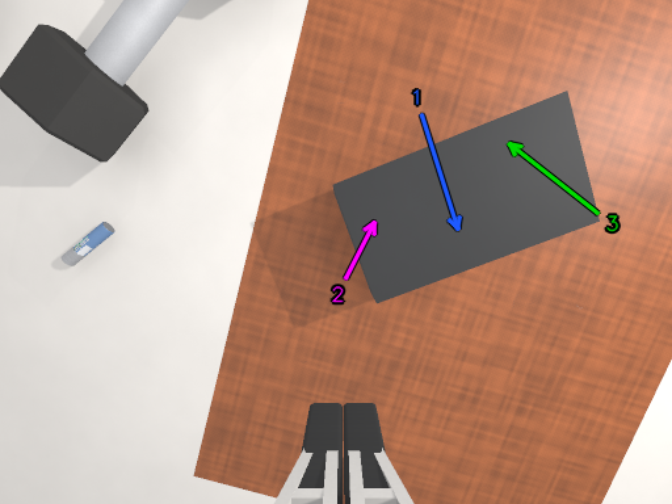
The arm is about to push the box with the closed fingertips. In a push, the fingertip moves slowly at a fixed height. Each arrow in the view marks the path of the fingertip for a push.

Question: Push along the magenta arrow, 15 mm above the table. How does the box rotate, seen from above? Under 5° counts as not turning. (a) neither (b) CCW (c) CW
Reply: c
